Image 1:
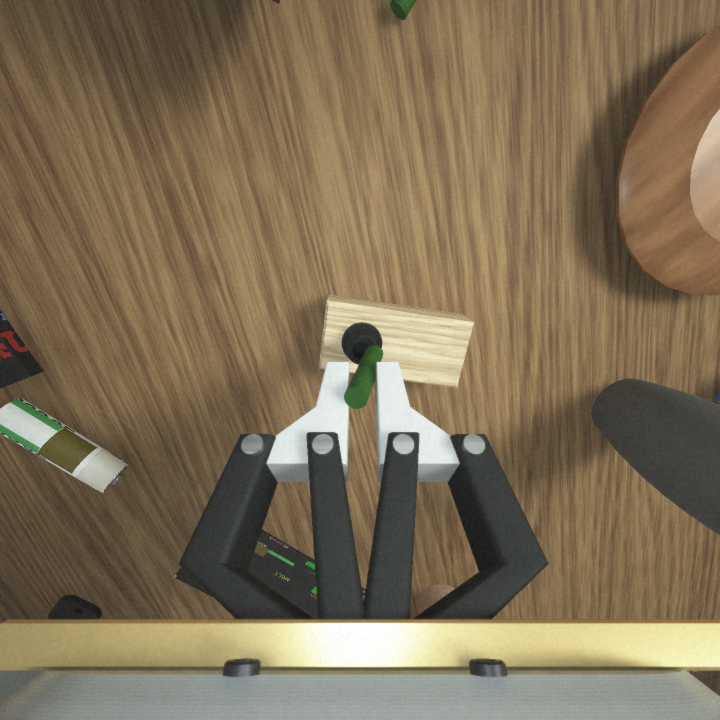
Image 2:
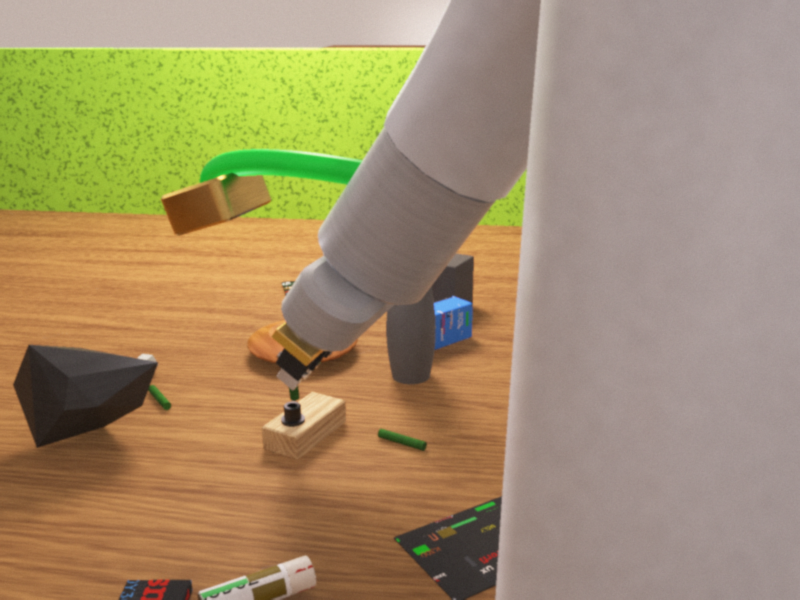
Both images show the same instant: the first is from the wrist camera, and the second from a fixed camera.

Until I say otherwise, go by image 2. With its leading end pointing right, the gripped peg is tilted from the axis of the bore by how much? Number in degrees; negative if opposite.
+3

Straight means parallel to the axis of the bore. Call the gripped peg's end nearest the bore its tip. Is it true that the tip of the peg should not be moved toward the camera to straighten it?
No

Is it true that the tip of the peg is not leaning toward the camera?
Yes

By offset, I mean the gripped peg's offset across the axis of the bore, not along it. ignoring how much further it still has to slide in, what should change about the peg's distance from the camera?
make it closer

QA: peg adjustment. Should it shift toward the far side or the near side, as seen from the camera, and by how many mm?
Near side, 3 mm
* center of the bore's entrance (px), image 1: x=362, y=350
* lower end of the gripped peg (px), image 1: x=374, y=353
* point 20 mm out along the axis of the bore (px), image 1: x=362, y=372
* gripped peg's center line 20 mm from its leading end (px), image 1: x=363, y=378
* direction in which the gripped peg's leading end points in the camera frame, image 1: [0.18, -0.35, 0.92]
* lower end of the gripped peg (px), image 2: x=294, y=398
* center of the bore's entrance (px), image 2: x=292, y=405
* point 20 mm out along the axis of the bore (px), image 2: x=290, y=374
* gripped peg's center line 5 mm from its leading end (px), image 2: x=294, y=391
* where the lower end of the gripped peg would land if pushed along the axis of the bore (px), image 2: x=295, y=402
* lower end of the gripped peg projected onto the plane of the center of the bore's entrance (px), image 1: x=373, y=350
